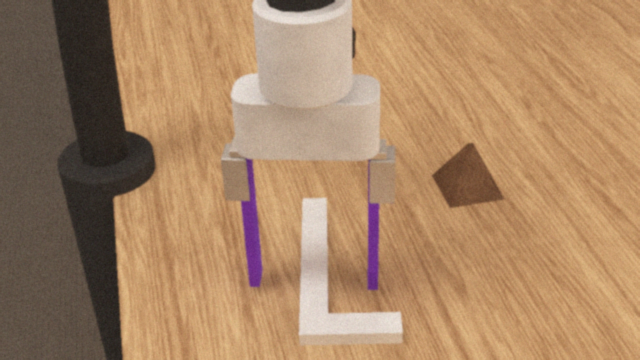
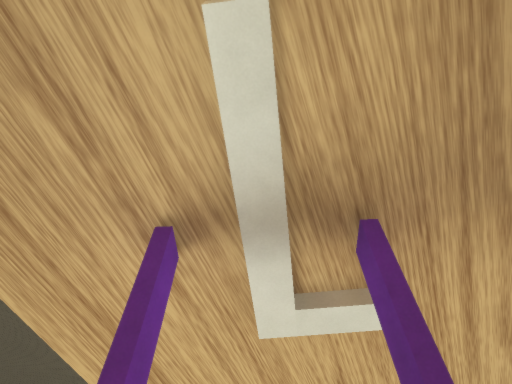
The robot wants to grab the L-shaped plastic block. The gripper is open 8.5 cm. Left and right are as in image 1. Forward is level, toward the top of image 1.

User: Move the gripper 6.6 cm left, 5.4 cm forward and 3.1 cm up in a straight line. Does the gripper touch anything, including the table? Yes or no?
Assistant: No
